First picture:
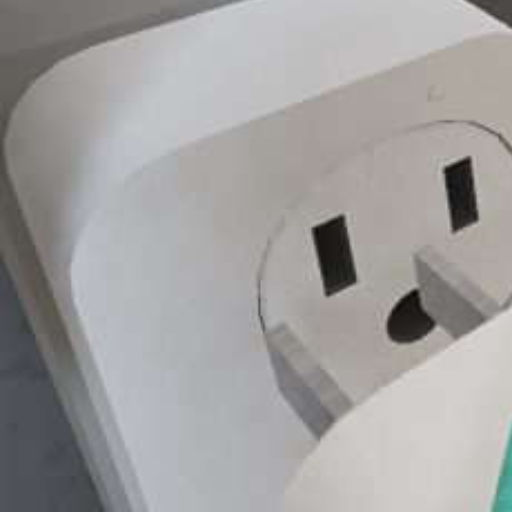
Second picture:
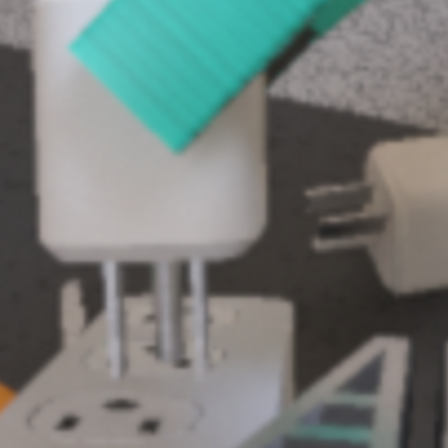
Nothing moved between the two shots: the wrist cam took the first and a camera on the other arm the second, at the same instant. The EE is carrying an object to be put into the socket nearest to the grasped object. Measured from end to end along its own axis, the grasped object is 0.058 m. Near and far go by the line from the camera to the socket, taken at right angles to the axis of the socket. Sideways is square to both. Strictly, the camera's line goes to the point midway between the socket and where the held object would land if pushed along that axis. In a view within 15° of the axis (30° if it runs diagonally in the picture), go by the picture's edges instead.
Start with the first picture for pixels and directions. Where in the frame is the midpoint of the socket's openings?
(408, 267)

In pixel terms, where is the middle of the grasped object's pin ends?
(363, 358)

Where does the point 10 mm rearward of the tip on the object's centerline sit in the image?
(426, 426)

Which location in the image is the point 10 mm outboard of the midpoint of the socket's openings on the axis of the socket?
(463, 323)

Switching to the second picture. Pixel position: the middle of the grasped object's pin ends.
(166, 368)

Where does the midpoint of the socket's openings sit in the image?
(115, 415)

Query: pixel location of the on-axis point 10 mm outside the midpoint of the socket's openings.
(113, 353)

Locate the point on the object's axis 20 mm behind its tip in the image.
(160, 240)

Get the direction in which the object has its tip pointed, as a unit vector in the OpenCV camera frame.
[0.02, 0.99, 0.15]

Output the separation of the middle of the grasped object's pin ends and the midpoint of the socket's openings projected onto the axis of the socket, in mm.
7.8

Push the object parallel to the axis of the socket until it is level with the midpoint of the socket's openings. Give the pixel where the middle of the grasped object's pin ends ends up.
(166, 417)

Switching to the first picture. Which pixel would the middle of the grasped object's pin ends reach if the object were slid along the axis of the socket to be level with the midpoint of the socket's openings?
(324, 310)
